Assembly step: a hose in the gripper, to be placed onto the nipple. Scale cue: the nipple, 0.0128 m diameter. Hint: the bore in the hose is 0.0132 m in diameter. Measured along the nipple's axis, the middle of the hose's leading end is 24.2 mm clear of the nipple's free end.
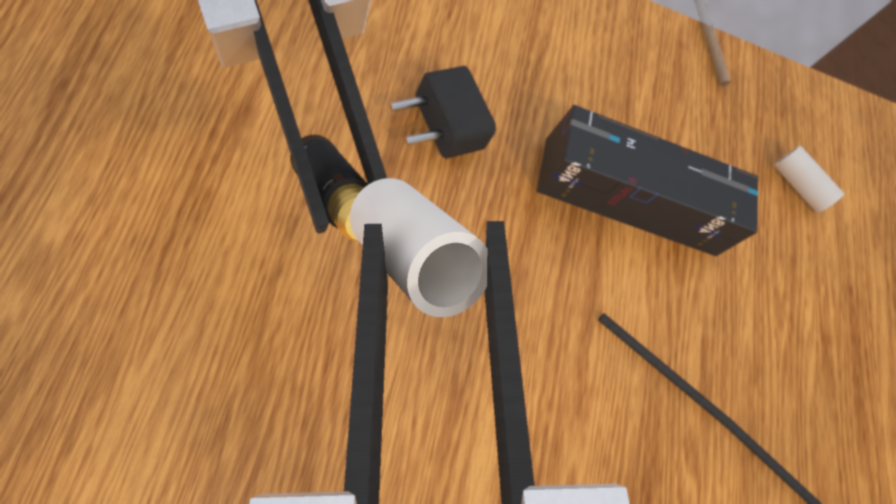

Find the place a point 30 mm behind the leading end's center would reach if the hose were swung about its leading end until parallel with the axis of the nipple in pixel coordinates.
(431, 268)
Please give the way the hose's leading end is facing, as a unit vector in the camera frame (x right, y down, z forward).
[-0.42, -0.36, 0.84]
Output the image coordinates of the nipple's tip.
(363, 223)
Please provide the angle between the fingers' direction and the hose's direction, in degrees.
32 degrees
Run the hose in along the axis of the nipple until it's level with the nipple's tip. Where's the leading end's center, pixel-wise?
(357, 182)
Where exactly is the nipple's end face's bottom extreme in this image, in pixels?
(364, 240)
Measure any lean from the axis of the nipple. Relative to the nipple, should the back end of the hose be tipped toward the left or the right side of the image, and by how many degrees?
Toward the left side, 2 degrees
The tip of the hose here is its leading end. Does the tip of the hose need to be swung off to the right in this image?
Yes.
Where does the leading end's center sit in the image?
(385, 214)
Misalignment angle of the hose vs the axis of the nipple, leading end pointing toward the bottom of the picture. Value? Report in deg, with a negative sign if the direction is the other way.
+1
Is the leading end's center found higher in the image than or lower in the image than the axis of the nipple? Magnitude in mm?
higher, 11.8 mm
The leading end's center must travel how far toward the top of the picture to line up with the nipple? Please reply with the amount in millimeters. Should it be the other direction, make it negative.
-11.8
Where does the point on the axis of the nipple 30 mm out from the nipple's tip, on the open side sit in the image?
(399, 269)
